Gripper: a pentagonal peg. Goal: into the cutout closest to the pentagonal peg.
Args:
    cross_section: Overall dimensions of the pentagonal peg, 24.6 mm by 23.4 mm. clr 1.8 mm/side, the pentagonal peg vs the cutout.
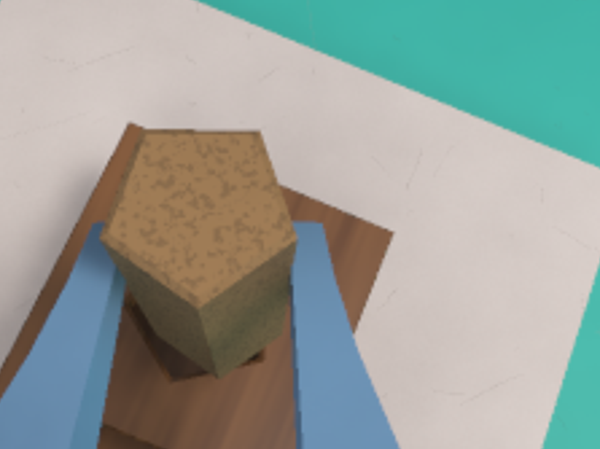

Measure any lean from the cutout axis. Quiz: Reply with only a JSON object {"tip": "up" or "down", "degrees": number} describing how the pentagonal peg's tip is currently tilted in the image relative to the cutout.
{"tip": "up", "degrees": 3}
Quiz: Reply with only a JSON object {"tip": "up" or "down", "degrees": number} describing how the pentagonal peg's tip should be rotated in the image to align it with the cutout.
{"tip": "down", "degrees": 3}
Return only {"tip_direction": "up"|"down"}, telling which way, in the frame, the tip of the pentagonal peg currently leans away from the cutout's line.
{"tip_direction": "up"}
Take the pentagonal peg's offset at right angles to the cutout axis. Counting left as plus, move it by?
3.5 mm
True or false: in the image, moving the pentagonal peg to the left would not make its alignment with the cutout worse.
True
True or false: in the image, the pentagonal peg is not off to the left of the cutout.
True
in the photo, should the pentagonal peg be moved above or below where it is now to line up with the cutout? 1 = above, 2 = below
1
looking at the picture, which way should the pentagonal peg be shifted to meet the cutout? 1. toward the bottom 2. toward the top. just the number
2
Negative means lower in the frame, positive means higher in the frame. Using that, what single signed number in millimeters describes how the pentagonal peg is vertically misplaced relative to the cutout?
-2.1 mm
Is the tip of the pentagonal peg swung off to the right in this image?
Yes.
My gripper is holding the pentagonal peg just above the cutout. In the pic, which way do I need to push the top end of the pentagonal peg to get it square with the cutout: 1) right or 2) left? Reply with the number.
1
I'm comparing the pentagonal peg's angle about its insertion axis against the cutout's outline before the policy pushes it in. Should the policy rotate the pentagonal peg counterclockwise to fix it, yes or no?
No.
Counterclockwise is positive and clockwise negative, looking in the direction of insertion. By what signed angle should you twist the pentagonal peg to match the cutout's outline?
-23°
